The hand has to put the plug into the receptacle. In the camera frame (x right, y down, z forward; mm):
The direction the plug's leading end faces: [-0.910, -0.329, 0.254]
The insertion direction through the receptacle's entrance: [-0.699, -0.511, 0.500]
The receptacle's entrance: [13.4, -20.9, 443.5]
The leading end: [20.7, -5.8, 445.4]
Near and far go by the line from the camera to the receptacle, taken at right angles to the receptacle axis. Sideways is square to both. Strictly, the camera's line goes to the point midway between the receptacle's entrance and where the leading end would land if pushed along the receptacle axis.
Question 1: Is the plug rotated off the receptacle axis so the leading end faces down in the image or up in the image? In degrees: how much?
15° down

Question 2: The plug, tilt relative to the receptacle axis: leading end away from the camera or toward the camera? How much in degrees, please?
16° toward

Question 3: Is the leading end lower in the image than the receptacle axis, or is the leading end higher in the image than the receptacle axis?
Lower

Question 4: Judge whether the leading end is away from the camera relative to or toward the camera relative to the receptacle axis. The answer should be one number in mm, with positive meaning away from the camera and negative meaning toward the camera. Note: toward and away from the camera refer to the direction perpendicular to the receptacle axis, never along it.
9
